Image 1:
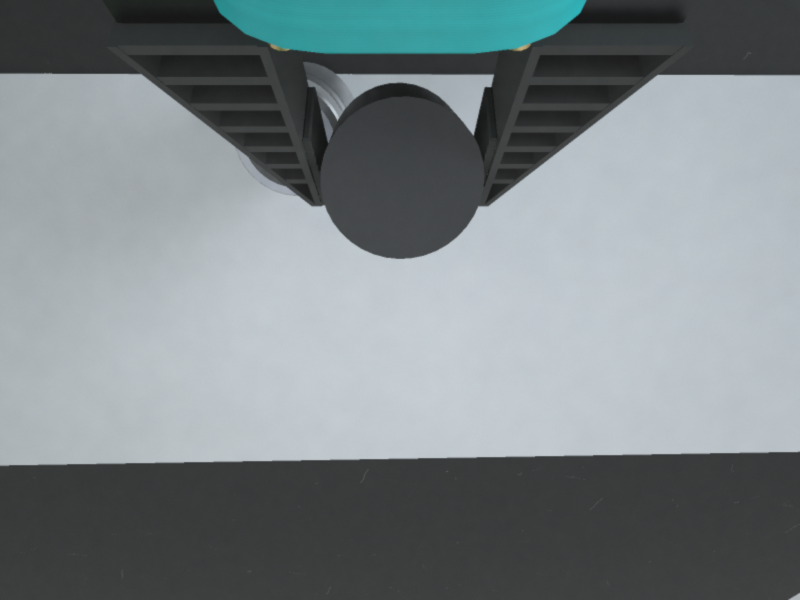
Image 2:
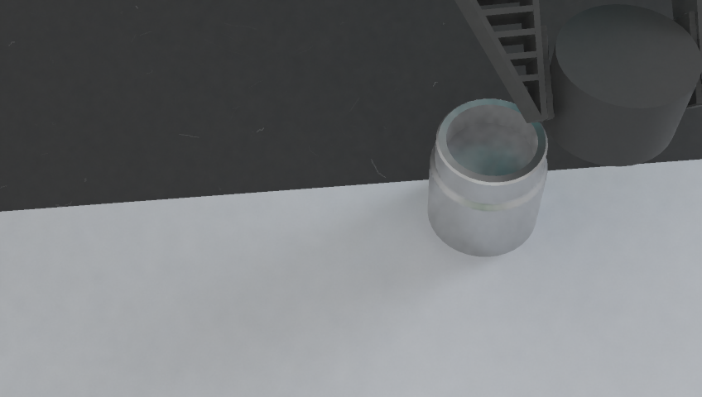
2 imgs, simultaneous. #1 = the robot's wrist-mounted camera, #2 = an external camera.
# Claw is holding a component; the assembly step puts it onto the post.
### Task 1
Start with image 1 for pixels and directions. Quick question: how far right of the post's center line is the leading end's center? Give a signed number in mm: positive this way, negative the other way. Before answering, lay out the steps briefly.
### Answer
Leading end at (398, 157), post at (289, 142)
Gap along the axis ≈ 10.1 mm
Pushed straight on, it lands at (397, 148)
Its miss has a component of 107.7 px right
Scale that way ≈ 3.28 px/mm
Offset = 107.7 / 3.28 = 32.8 mm
Final answer: 32.8

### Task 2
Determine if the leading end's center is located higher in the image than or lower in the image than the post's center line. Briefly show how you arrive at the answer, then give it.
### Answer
Leading end at (398, 157), post at (289, 142)
Gap along the axis ≈ 10.1 mm
Pushed straight on, it lands at (397, 148)
Its miss has a component of 7.2 px down in the image
Scale that way ≈ 3.4 px/mm
Offset = 7.2 / 3.4 = 2.1 mm
Final answer: Lower
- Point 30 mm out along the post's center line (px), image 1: (265, 171)
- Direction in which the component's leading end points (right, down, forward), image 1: [-0.05, -0.55, 0.83]
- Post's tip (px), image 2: (491, 139)
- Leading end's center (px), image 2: (607, 114)
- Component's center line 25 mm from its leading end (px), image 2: (627, 54)
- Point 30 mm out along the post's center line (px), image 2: (501, 71)
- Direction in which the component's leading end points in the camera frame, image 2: [0.02, 0.57, 0.82]
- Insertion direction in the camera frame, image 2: [0.05, 0.57, 0.82]
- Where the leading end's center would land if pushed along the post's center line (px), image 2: (600, 136)

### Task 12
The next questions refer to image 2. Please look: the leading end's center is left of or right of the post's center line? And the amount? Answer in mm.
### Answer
Right, 31.5 mm

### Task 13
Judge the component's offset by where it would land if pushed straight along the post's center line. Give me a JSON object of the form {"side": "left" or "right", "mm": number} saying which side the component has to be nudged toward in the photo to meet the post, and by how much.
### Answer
{"side": "left", "mm": 31.5}
